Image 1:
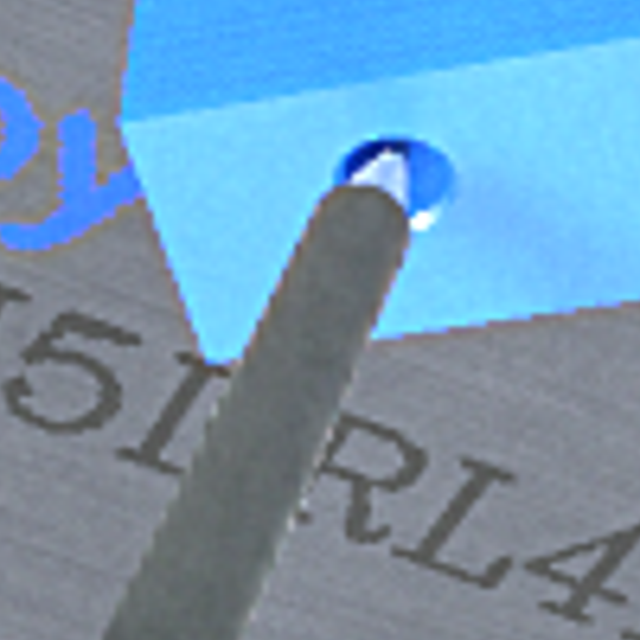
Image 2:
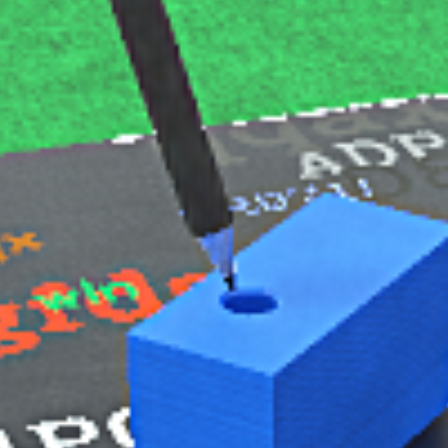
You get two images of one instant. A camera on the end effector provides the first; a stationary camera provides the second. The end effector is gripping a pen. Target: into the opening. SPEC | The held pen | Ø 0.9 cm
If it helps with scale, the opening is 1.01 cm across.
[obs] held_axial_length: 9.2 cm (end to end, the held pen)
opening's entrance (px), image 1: (394, 184)
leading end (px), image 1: (400, 145)
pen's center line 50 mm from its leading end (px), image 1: (246, 479)
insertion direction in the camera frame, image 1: [0.06, -0.55, 0.83]
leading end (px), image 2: (233, 289)
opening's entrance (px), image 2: (250, 300)
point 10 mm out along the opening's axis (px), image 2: (249, 250)
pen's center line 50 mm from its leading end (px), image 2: (150, 42)
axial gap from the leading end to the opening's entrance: 0.3 mm
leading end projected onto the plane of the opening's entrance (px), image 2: (233, 290)
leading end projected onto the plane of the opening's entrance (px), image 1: (400, 143)
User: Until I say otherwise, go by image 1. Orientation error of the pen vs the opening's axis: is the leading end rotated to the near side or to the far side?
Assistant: far side
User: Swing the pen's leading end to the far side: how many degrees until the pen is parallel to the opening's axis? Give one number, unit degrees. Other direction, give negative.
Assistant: -10
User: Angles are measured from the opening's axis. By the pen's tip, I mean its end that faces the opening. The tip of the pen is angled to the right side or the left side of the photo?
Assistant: It is angled to the right side.
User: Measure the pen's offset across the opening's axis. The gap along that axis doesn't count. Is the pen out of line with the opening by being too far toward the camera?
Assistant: Yes
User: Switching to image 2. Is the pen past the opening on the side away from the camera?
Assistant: Yes
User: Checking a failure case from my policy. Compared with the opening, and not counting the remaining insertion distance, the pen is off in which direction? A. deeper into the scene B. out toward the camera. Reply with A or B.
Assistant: A
